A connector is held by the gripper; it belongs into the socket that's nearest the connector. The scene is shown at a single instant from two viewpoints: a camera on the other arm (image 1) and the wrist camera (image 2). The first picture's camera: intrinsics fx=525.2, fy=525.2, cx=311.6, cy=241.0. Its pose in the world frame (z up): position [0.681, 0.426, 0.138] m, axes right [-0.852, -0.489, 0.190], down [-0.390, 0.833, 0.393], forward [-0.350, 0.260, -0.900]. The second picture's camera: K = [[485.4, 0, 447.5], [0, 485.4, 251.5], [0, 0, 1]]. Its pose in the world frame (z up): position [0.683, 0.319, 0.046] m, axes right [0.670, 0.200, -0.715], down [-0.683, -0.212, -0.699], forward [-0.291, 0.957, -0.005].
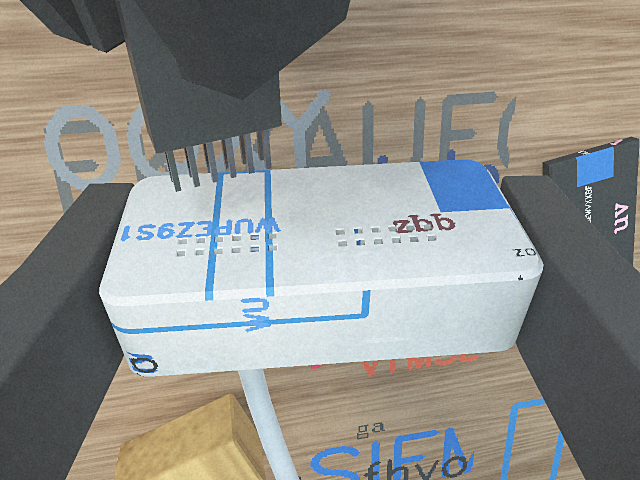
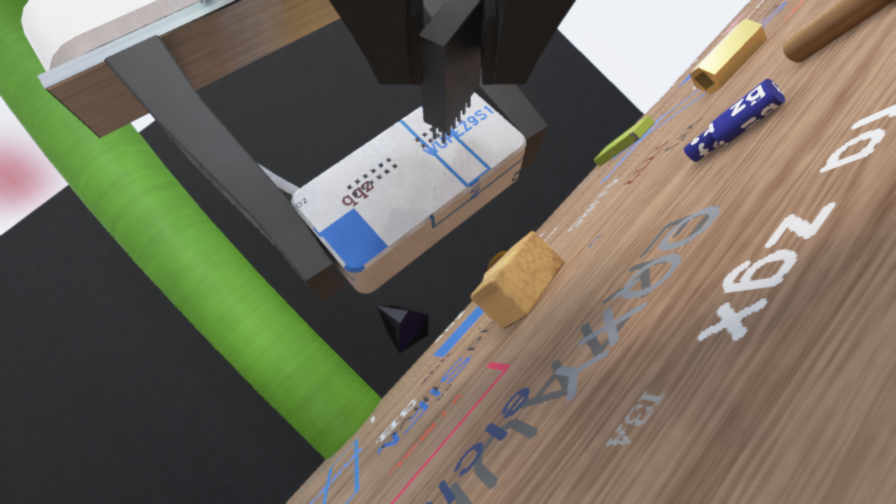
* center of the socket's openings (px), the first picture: (227, 244)
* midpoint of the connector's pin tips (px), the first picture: (221, 173)
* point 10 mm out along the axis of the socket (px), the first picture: (218, 185)
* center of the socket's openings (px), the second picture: (438, 130)
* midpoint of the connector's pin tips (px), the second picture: (452, 122)
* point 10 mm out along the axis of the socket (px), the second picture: (437, 104)
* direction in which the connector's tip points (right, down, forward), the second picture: [0.01, 0.40, 0.92]
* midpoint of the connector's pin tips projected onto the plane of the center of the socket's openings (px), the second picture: (451, 142)
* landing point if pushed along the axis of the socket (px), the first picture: (228, 220)

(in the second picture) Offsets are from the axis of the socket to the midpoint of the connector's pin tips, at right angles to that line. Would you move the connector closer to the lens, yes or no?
No

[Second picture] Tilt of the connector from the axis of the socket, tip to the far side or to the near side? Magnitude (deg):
0°

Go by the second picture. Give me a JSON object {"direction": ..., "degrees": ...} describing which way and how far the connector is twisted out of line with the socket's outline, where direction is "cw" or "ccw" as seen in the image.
{"direction": "ccw", "degrees": 19}

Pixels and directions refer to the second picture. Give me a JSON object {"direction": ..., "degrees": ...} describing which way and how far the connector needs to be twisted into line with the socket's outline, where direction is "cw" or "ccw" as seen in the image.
{"direction": "cw", "degrees": 19}

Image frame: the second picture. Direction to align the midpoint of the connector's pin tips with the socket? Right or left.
left

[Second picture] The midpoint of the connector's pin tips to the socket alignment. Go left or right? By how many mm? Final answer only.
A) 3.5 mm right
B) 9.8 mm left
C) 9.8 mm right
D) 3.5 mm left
D

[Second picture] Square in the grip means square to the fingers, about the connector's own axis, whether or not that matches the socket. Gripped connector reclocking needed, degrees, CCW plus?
+30°
